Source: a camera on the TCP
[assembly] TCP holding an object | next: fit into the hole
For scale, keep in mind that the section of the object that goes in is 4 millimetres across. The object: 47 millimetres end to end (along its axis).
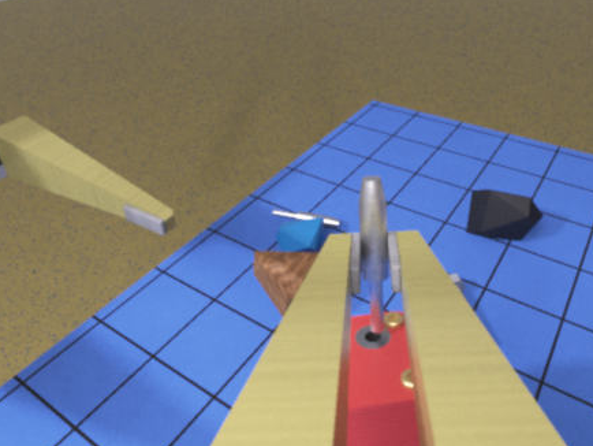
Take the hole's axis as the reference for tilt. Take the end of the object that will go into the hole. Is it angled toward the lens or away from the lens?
Toward the lens
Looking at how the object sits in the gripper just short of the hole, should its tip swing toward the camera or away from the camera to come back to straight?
Its tip should swing 5° away from the camera.
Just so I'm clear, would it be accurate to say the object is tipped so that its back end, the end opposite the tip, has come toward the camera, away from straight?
No
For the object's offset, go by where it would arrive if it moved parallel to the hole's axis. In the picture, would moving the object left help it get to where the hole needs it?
Yes
